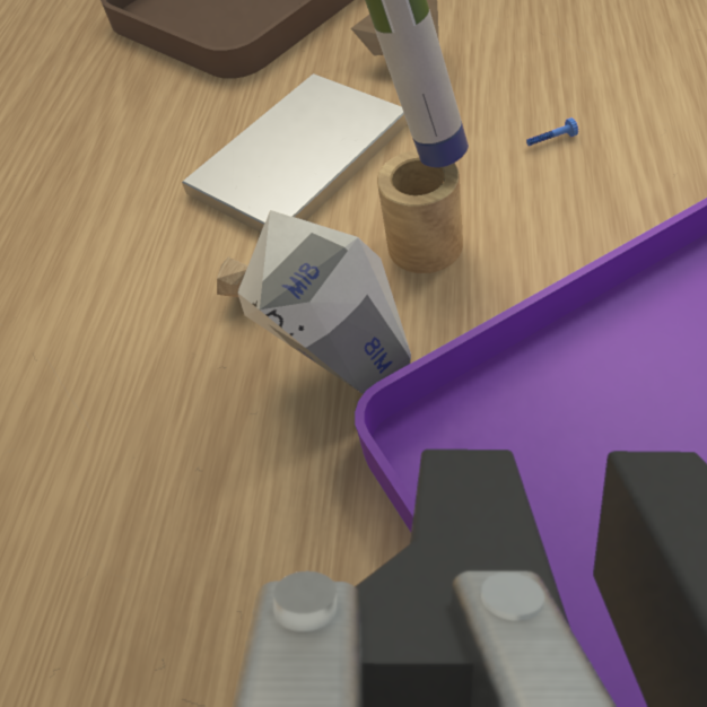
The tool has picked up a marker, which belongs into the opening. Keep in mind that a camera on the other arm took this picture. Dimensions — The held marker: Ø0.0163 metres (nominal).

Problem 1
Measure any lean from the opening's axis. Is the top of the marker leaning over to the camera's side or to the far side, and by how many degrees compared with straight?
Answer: To the far side, 5 degrees.
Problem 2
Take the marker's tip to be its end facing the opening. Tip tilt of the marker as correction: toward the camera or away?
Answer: As correction, the tip should be tilted 5° away from the camera.
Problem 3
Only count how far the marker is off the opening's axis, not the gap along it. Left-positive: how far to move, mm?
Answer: 9 mm
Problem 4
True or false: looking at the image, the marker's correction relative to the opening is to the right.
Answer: False
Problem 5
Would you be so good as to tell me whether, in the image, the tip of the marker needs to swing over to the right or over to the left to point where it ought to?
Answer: It needs to swing 11° over to the left.
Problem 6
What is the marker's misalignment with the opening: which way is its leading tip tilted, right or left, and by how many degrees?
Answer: Right, 11 degrees
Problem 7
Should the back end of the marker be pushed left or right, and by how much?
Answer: Right, 11°
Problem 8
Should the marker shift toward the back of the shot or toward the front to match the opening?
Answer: Toward the front
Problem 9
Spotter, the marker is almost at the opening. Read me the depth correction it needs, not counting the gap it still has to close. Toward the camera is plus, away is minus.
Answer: +4 mm
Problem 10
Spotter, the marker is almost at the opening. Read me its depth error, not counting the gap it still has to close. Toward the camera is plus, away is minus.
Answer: -4 mm
